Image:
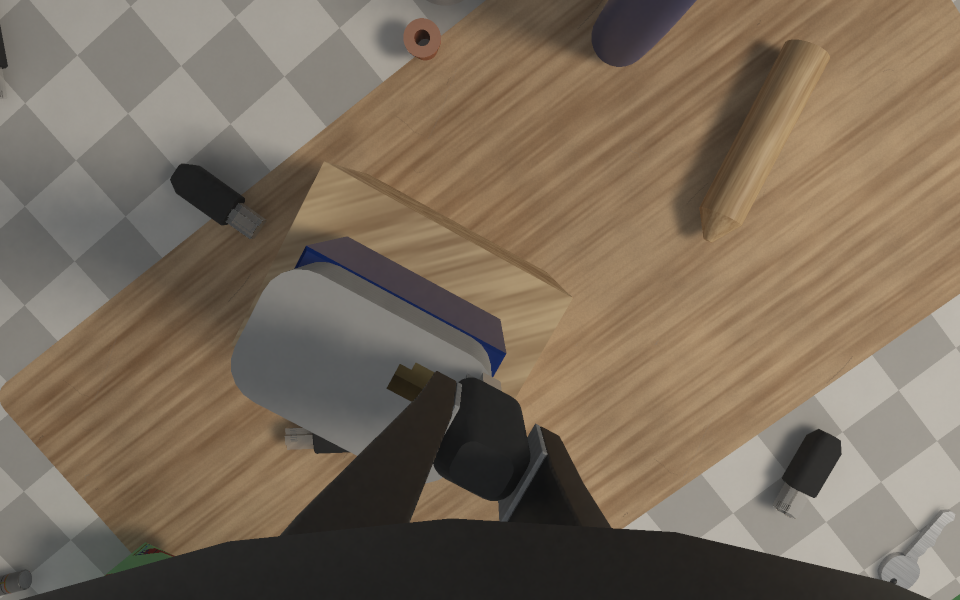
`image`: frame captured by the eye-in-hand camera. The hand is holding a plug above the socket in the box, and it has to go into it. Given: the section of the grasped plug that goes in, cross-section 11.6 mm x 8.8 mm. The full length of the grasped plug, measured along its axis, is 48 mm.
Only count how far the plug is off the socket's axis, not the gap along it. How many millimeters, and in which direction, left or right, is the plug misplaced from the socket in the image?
16.8 mm, right
